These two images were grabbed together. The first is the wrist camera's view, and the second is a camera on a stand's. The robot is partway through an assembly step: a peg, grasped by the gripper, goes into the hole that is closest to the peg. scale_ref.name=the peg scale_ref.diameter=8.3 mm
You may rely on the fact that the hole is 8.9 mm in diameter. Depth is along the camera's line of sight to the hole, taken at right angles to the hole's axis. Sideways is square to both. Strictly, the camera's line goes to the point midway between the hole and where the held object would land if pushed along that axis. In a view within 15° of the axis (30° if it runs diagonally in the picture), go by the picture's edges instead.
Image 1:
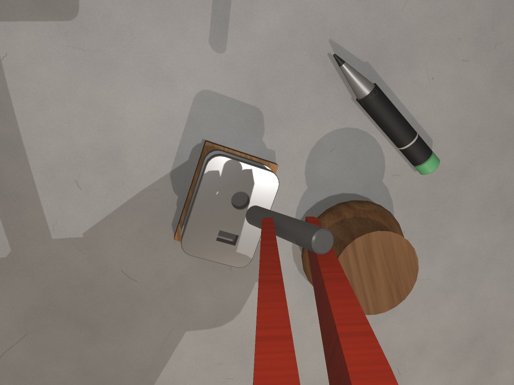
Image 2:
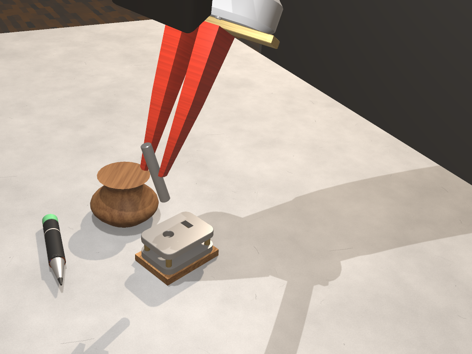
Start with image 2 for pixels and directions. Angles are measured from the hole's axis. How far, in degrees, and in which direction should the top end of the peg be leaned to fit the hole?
17° to the right

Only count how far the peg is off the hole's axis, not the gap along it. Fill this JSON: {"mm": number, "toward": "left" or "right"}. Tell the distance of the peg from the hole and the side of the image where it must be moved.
{"mm": 3, "toward": "right"}

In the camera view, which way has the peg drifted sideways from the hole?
To the left

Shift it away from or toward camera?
Away

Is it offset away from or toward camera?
Toward

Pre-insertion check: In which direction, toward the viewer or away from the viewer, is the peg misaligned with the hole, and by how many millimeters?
Toward the viewer, 2 mm

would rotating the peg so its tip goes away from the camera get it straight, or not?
yes
